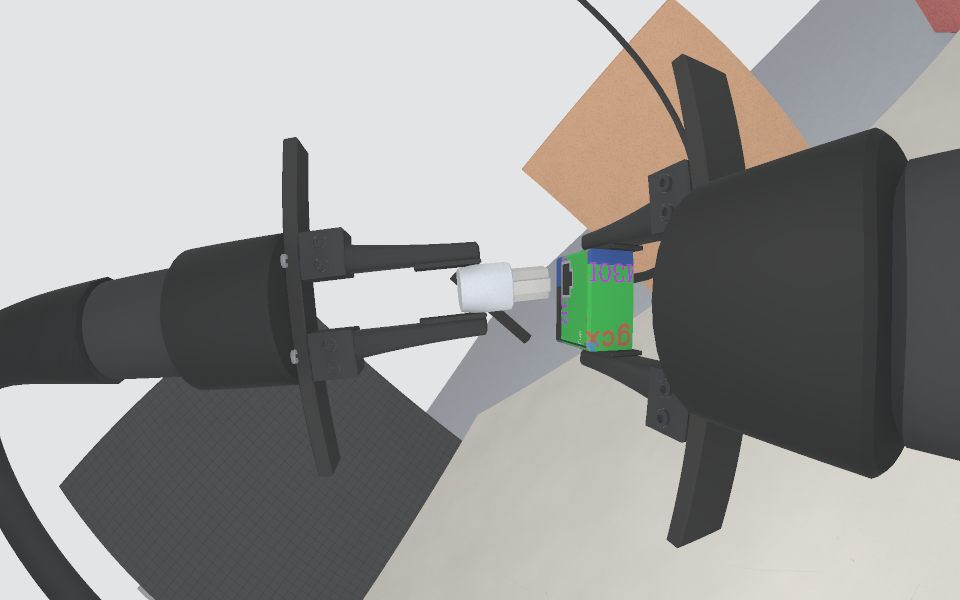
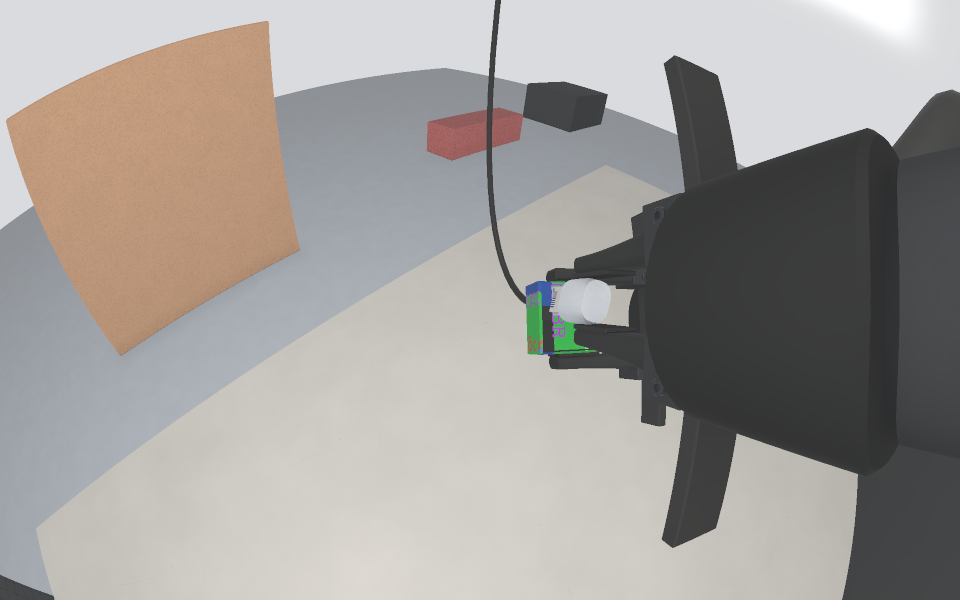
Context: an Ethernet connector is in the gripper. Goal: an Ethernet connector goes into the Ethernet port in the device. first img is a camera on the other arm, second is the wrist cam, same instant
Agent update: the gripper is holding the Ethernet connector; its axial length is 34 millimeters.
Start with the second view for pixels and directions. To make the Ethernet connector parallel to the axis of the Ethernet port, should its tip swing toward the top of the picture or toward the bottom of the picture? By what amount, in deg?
6° down
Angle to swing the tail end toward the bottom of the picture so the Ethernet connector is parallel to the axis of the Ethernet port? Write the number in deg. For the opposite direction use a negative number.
-6
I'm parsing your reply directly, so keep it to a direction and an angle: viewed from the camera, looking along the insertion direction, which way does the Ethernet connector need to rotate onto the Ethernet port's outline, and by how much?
counterclockwise 15°
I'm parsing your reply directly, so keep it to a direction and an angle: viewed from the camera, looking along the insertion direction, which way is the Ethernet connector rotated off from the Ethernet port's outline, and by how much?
clockwise 15°
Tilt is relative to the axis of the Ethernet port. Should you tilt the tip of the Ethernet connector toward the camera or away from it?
toward
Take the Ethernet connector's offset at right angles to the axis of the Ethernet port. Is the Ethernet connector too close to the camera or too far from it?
Too close
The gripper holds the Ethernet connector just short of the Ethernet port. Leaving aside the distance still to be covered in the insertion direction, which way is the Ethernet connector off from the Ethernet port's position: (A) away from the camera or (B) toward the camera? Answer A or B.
B
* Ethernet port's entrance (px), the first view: (566, 279)
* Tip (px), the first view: (546, 281)
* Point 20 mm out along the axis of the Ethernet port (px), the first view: (516, 278)
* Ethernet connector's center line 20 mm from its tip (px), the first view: (496, 286)
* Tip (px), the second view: (558, 301)
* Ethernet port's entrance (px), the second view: (560, 300)
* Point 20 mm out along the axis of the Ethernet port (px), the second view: (580, 295)
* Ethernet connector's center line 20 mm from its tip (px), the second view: (578, 301)
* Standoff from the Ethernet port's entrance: 6.7 mm
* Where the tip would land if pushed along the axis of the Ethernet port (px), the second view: (552, 302)
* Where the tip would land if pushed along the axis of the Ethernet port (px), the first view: (561, 282)
